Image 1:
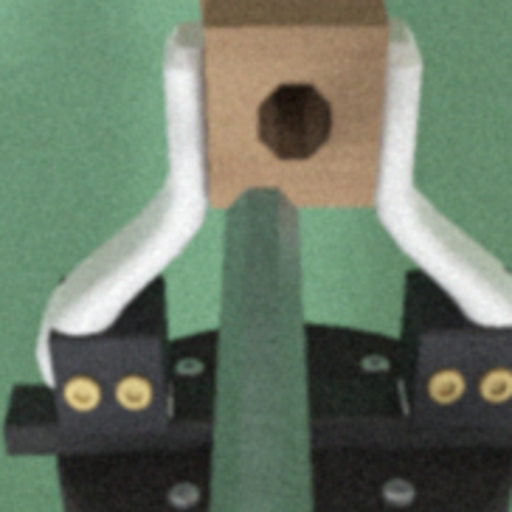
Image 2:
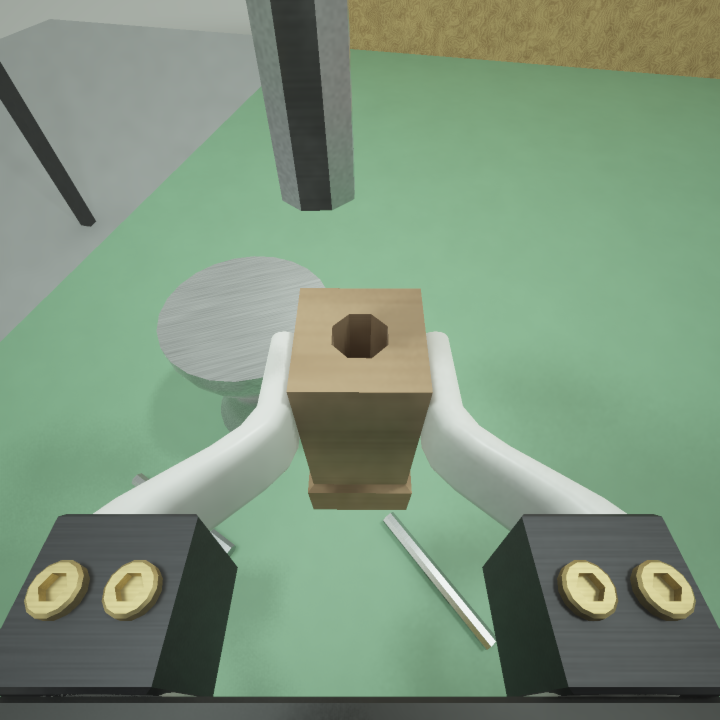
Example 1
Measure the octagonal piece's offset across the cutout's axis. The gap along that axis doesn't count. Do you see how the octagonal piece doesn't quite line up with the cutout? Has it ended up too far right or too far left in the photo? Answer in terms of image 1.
It's ended up too far left.
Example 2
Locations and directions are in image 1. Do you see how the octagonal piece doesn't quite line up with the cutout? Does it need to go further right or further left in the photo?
It needs to go further right.
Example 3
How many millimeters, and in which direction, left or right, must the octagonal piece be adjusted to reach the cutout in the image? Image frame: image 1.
4.7 mm, right
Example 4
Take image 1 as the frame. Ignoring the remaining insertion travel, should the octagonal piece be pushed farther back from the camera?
Yes.
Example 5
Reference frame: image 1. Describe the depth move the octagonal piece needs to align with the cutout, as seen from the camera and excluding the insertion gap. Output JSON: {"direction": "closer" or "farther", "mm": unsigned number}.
{"direction": "farther", "mm": 1.3}
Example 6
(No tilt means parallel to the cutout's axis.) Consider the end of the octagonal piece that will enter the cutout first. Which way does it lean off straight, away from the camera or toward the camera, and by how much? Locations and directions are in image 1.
Away from the camera, 5°
